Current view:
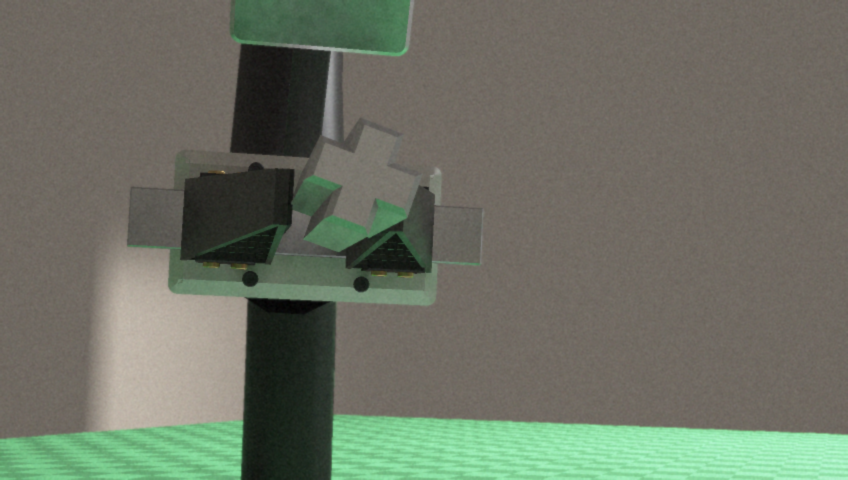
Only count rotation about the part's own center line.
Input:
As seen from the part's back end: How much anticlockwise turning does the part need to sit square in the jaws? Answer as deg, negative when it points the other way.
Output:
-16.9
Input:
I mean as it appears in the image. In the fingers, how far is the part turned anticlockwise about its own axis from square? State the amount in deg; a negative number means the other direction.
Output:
-16.9
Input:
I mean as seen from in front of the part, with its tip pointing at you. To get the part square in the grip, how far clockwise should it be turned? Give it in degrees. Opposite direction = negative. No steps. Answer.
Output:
-16.9
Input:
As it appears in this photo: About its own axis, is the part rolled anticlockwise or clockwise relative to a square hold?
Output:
Clockwise
